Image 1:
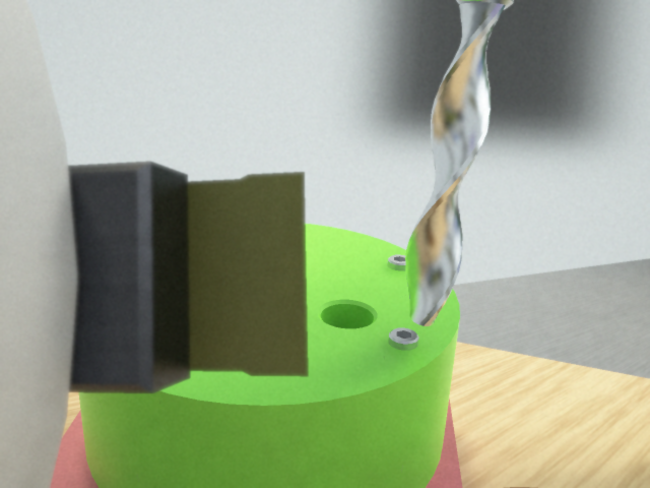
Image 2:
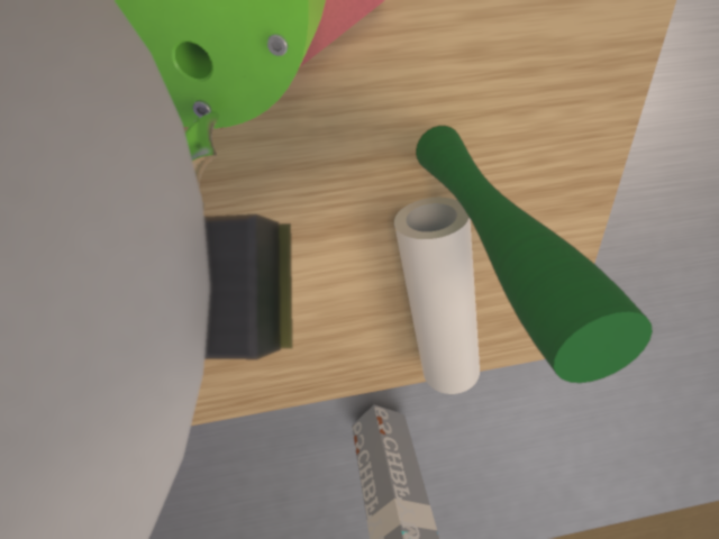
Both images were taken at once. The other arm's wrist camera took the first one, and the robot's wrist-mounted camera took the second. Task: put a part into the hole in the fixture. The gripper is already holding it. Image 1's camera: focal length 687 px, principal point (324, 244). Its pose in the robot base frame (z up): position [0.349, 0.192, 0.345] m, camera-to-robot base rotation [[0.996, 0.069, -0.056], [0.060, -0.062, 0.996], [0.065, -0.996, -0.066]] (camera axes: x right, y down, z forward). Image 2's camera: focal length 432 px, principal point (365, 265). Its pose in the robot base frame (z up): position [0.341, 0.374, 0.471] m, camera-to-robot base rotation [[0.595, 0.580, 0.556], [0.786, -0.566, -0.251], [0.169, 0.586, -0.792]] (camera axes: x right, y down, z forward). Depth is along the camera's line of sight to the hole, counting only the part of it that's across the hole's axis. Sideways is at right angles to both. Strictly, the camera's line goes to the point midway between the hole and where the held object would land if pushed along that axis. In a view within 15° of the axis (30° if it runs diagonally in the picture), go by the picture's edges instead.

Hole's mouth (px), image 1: (347, 313)
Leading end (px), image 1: (421, 317)
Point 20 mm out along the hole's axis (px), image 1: (352, 224)
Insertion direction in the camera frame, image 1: [-0.04, 0.92, 0.39]
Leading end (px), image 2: (206, 122)
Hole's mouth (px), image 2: (192, 61)
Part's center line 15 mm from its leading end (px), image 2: (200, 146)
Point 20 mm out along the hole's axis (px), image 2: (165, 93)
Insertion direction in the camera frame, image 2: [0.10, -0.74, 0.66]
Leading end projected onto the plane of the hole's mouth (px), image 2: (212, 114)
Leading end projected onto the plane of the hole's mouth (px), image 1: (419, 341)
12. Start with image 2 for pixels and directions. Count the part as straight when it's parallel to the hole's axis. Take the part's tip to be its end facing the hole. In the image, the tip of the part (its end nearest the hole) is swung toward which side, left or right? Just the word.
left
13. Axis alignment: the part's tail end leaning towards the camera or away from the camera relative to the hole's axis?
Towards
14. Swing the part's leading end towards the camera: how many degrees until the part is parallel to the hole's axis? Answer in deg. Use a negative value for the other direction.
+11
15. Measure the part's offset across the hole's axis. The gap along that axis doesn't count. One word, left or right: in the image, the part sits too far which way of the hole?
right
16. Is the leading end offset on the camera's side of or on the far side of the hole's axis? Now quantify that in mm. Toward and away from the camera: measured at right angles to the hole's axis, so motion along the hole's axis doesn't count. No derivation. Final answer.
11.0 mm to the far side
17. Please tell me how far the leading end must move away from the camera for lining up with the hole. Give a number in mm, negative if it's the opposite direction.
-11.0
